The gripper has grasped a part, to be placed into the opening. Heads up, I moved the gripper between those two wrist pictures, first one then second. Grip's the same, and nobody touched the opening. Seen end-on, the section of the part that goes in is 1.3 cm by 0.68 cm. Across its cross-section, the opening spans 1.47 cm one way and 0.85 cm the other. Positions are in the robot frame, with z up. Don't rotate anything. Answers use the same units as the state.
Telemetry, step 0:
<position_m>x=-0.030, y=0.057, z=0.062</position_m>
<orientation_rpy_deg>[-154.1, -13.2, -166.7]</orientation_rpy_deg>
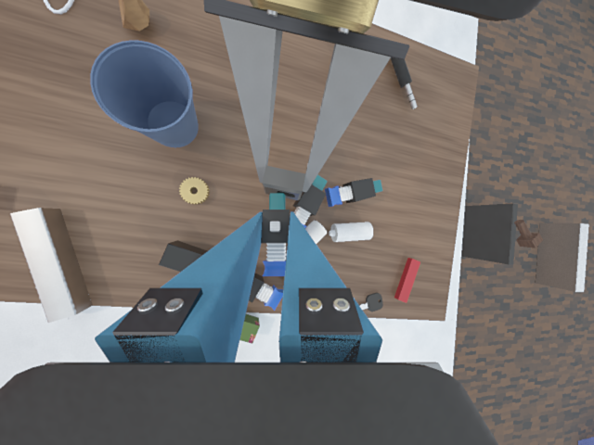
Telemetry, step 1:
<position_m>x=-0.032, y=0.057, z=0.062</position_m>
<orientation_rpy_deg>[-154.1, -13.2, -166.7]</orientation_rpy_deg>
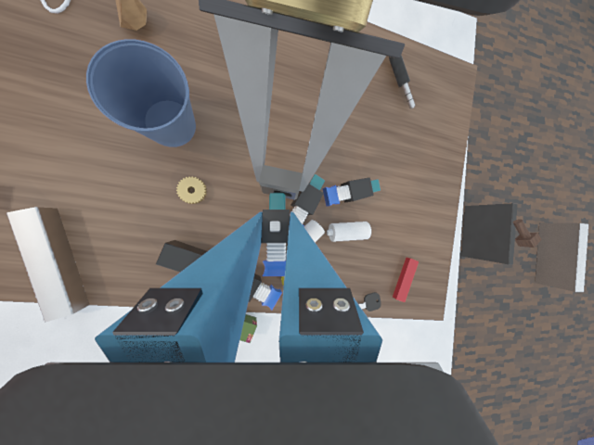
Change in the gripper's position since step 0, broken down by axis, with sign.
x=-0.002, y=0.000, z=0.000
